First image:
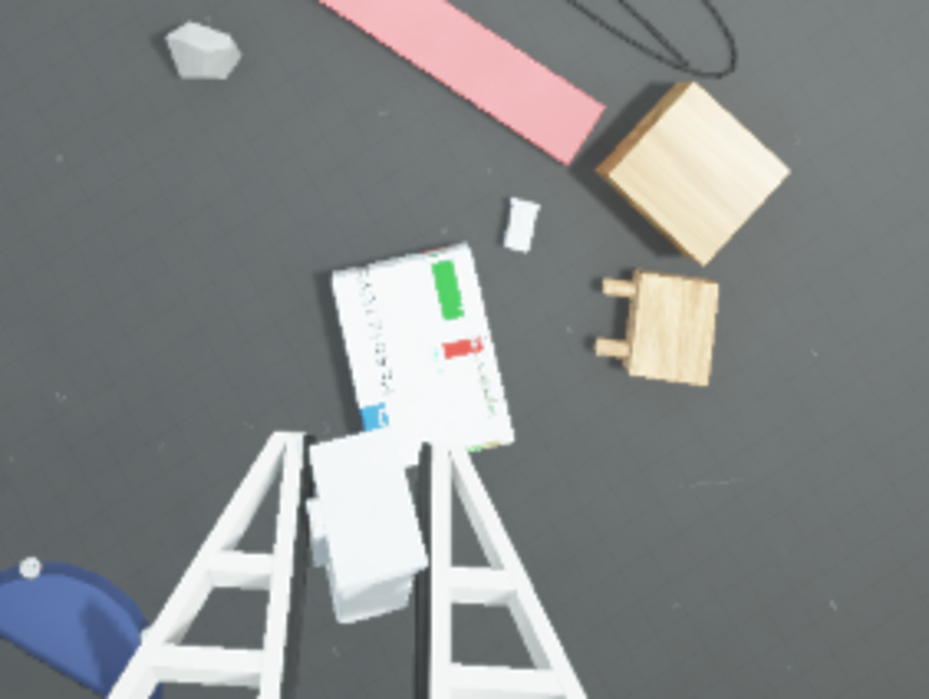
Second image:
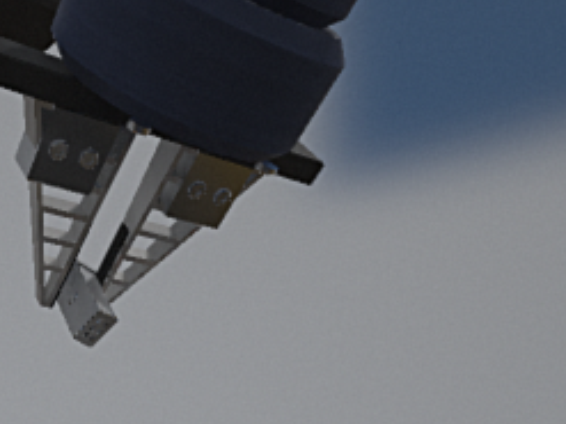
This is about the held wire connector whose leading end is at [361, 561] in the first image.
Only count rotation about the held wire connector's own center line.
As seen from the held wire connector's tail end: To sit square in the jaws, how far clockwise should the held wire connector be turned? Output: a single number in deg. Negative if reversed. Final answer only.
17

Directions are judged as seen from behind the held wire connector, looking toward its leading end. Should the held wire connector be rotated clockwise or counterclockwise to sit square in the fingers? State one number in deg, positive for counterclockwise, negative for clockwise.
-17

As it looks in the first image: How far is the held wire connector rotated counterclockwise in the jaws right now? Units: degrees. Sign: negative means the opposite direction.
17

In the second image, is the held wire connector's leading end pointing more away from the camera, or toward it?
Toward
